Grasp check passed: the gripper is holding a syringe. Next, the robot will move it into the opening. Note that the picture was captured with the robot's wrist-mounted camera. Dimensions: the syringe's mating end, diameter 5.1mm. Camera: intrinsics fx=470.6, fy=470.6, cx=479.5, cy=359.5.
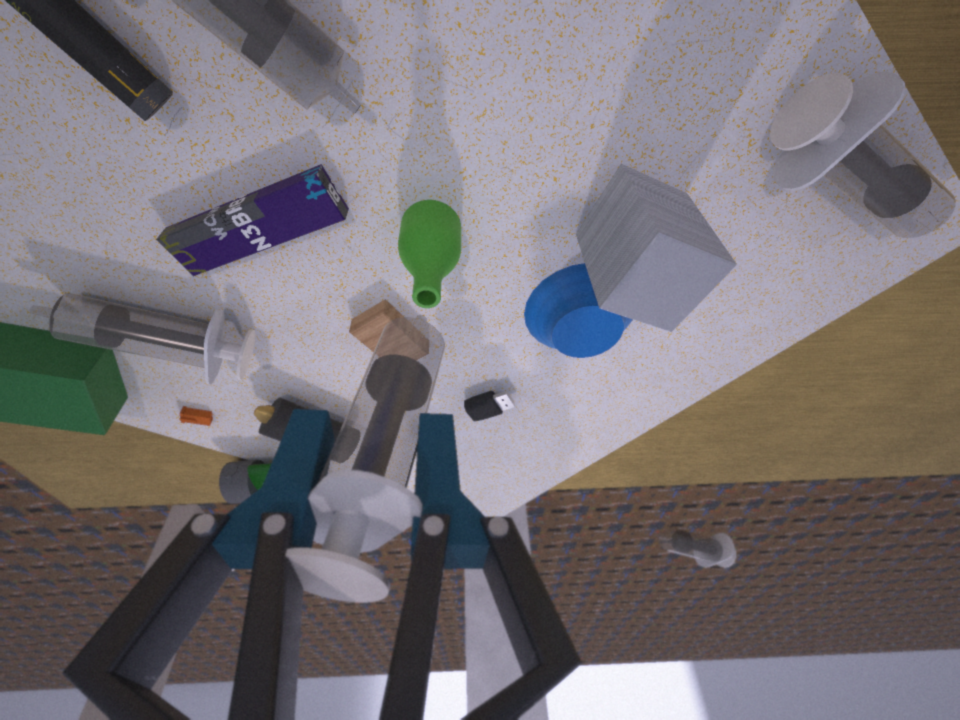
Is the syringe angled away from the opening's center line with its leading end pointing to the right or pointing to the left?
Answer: Right

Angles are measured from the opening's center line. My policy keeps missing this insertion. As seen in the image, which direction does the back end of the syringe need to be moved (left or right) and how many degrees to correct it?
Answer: Right, 9.9 degrees

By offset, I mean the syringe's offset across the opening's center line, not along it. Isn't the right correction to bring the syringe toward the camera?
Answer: Yes

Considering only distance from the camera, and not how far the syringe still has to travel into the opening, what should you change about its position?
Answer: Move it closer to the camera

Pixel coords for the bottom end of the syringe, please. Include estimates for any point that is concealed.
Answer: (421, 318)

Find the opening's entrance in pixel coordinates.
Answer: (426, 298)

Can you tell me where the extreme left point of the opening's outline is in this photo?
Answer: (416, 297)

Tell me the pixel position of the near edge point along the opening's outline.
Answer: (427, 290)

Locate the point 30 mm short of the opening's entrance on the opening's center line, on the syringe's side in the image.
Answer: (422, 355)

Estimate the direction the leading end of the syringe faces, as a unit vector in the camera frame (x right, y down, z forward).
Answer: [0.13, -0.70, 0.70]

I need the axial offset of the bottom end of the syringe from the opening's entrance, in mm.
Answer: 8.5 mm

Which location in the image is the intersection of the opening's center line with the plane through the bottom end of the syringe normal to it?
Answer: (425, 313)

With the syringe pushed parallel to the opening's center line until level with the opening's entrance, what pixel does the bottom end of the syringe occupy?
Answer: (422, 303)
